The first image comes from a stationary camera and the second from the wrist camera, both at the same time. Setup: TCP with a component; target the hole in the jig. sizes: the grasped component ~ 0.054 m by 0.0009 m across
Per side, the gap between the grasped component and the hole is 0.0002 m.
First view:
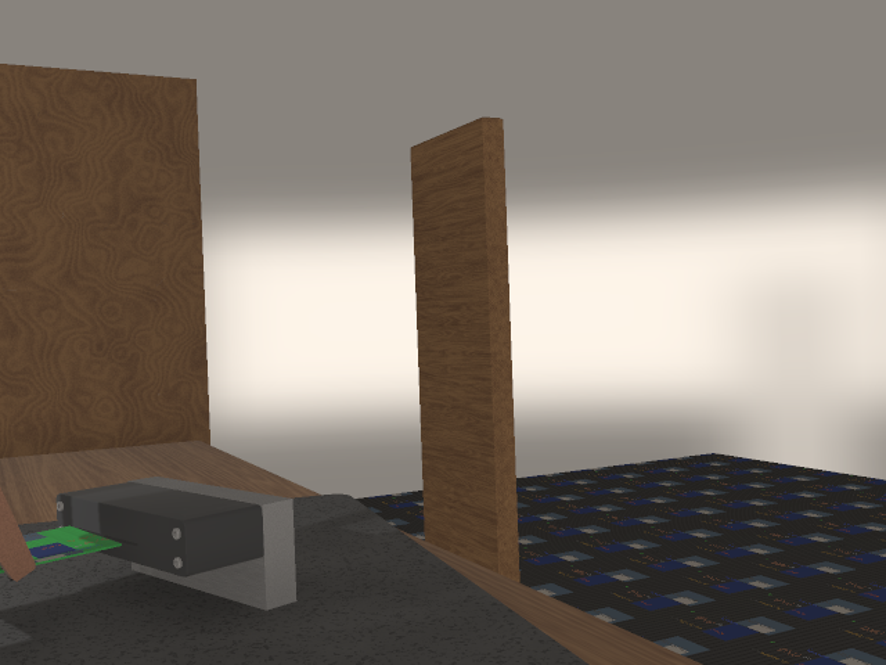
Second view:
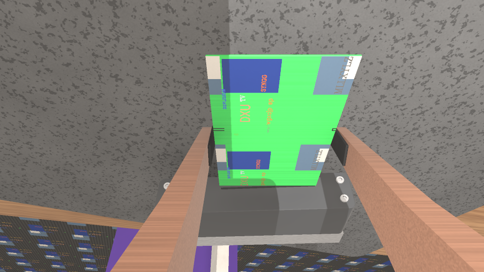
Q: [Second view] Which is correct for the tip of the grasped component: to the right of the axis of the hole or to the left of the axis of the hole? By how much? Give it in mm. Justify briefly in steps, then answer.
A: Tip at (267, 185), hole at (267, 186)
Gap along the axis ≈ 5.0 mm
Pushed straight in, it lands at (267, 189)
Its miss has a component of 0.2 px to the right
Scale that way ≈ 1.74 px/mm
Offset = 0.2 / 1.74 = 0.1 mm
Final answer: right, 0.1 mm

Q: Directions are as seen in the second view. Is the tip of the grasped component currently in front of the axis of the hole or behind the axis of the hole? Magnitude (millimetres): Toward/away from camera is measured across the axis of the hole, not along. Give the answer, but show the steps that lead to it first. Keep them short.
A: The second view: tip at (267, 185), hole at (267, 186)
The first view: tip at (94, 535), hole at (105, 536)
Let g be the gap along the axis, d the offset away from the second view's camera, and s the offset to the right in the second view
s ≈ 0.1 mm
In the second view it looks 1.0 mm out along the axis: 0.49 g + 0.87 d = 1.0
In the first view it looks 4.3 mm out along the axis: 0.89 g + 0.12 d + 0.43 s = 4.3
Solving: g = 5.0 mm, d = -1.7 mm
Final answer: in front, 1.7 mm

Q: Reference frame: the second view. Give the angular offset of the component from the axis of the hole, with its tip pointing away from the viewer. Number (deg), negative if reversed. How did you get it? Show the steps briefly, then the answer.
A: Tip at (267, 185)
50 mm back along its center line: (275, 125)
If it were straight, that would be at (267, 127)
The difference has a component of 2.6 px away from the viewer
At about 1.75 px/mm, that's 2.6 / 1.75 = 1.5 mm
Its back end leans asin(1.5 / 50) = 2° that way, so its tip points toward the viewer
Final answer: -2

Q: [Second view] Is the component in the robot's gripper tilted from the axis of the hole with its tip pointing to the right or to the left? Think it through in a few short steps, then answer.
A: Tip at (267, 185)
50 mm back along its center line: (275, 125)
If it were straight, that would be at (267, 127)
The difference has a component of 7.8 px to the right
At about 2.31 px/mm, that's 7.8 / 2.31 = 3.4 mm
Its back end leans asin(3.4 / 50) = 4° that way, so its tip points to the left
Final answer: left
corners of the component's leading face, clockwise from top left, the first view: (71, 526), (120, 542), (120, 545), (71, 528)
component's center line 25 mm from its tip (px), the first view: (36, 547)
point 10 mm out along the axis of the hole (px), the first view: (84, 541)
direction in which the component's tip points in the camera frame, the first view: [0.73, -0.06, 0.68]
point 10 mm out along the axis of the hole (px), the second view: (267, 177)
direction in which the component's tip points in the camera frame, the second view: [0.00, 0.65, 0.76]
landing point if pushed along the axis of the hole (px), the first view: (105, 533)

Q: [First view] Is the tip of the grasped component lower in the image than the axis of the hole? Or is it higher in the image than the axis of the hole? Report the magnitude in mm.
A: higher, 1.6 mm

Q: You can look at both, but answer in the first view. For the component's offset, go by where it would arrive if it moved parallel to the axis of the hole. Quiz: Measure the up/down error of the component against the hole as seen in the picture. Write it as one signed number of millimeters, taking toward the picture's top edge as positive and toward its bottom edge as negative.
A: +1.6 mm
